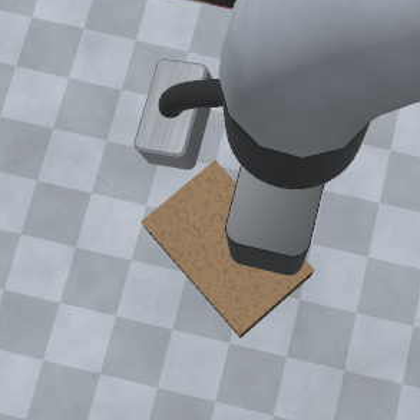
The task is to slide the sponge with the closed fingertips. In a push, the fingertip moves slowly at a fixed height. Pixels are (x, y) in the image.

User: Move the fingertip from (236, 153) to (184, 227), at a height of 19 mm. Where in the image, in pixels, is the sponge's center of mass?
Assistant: (227, 249)

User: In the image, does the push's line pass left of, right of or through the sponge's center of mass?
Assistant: Left of it

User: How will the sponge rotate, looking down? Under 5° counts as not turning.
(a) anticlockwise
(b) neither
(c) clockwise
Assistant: a
